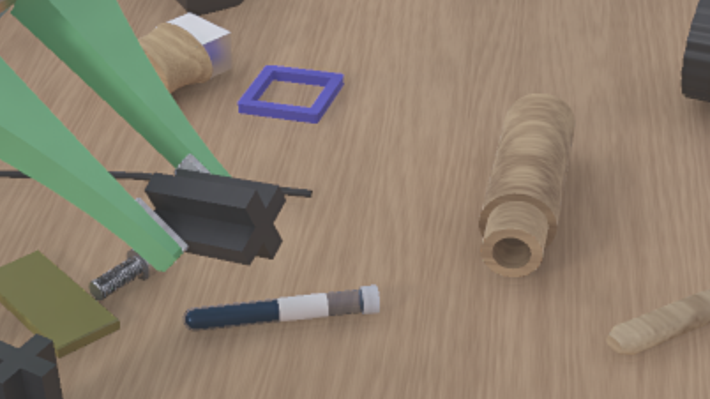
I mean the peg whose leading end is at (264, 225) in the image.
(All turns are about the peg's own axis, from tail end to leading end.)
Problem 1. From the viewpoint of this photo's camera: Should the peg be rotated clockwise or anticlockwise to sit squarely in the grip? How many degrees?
Clockwise, 21 deg

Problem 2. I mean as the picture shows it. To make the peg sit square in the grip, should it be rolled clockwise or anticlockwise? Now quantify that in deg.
Clockwise, 21 deg

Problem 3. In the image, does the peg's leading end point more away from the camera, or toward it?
Toward

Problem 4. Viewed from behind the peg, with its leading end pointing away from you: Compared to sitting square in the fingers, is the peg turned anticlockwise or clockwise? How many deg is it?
Clockwise, 21 deg

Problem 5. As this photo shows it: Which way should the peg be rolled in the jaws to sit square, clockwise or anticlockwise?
Clockwise
